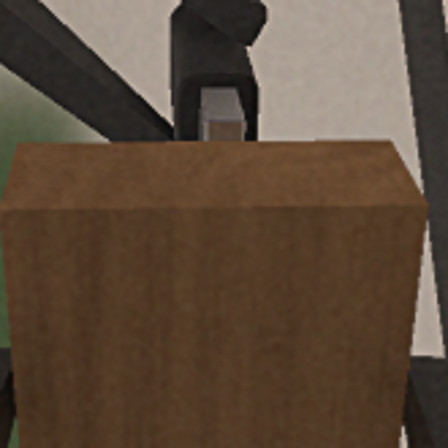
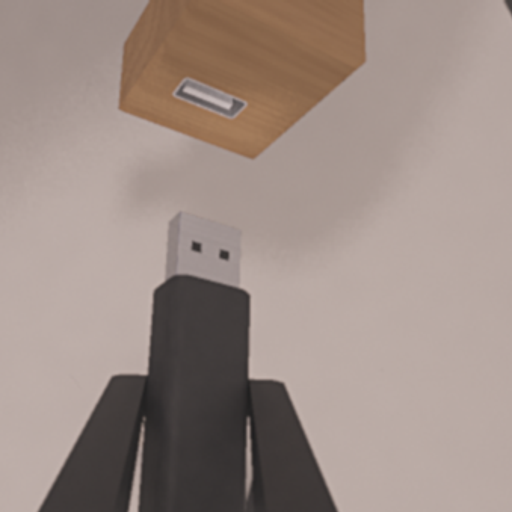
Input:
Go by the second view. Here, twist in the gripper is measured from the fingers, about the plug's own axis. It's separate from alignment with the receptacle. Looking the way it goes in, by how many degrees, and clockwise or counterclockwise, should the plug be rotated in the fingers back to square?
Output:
It should be rotated 29° counterclockwise back to square.
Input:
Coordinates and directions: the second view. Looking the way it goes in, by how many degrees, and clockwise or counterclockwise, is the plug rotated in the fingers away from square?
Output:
It's rotated 29° clockwise away from square.
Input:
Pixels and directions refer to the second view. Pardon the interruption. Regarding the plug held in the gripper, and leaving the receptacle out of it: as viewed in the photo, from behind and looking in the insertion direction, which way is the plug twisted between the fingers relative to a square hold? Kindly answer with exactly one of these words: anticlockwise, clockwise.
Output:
clockwise
